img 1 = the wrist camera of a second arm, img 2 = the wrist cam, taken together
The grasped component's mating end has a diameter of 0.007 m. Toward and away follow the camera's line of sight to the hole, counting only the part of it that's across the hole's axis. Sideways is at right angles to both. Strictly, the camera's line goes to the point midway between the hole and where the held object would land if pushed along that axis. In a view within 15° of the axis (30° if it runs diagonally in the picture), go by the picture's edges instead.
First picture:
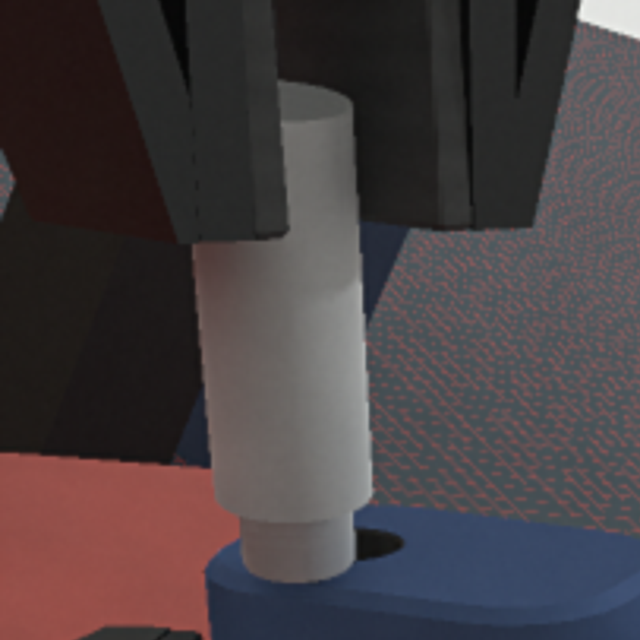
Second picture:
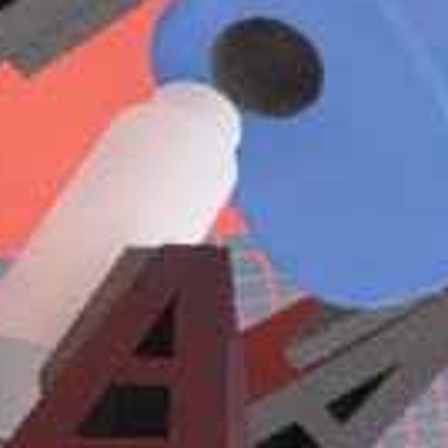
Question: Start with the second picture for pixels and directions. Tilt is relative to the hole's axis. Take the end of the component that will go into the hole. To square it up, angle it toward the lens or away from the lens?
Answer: Away from the lens

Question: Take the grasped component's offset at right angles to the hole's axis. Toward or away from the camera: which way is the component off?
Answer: Away from the camera

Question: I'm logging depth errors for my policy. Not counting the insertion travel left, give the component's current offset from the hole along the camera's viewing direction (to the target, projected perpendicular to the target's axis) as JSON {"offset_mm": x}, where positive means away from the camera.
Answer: {"offset_mm": 6.4}

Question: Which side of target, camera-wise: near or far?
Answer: Far.

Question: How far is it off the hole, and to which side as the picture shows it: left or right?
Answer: 2.2 mm to the left

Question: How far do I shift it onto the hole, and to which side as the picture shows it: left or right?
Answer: 2.2 mm to the right

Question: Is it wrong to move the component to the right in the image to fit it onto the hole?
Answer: No
